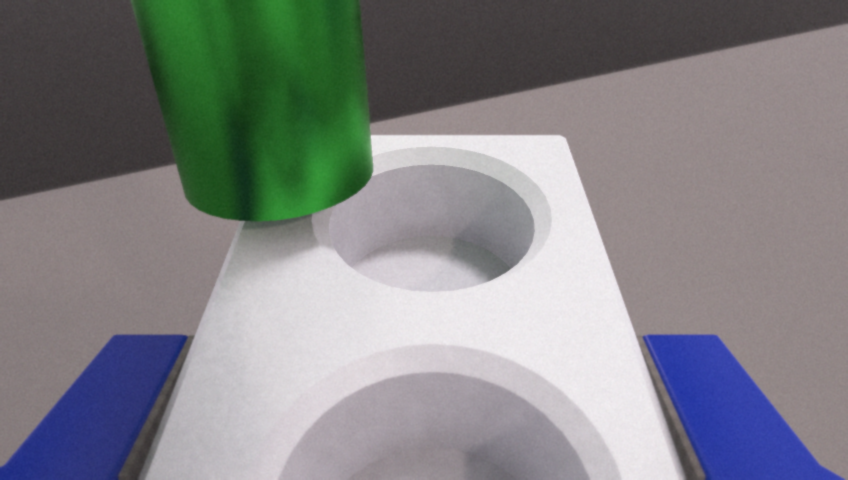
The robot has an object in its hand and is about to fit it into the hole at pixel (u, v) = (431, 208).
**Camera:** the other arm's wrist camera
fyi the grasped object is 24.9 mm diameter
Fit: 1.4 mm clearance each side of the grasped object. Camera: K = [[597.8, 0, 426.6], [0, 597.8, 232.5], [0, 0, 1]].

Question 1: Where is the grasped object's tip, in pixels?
(280, 173)
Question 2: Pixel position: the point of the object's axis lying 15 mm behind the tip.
(261, 61)
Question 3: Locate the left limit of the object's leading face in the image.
(185, 181)
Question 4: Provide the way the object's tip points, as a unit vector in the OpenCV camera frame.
[0.03, 0.84, 0.54]
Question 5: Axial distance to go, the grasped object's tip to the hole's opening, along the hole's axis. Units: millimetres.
3.3 mm
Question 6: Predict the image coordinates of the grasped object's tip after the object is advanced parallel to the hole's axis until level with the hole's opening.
(284, 193)
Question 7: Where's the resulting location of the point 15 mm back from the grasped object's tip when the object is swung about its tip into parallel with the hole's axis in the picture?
(261, 67)
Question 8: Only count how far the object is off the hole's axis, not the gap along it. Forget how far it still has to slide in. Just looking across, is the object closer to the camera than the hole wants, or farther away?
farther away
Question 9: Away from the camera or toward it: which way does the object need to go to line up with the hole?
toward
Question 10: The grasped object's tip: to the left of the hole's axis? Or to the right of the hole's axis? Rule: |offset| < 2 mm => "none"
left
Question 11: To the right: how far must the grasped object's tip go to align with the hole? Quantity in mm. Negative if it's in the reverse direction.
19.6
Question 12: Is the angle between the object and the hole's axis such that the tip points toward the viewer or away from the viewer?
toward
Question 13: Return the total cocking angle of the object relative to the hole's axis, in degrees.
6.8°
